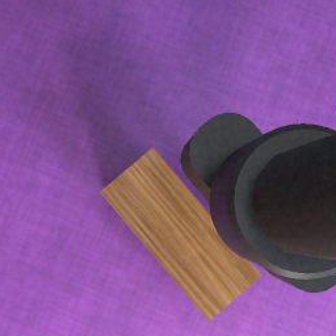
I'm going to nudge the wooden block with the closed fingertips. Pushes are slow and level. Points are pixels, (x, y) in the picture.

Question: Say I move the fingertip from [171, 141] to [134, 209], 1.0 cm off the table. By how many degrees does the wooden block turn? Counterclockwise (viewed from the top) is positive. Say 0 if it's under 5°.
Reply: 36
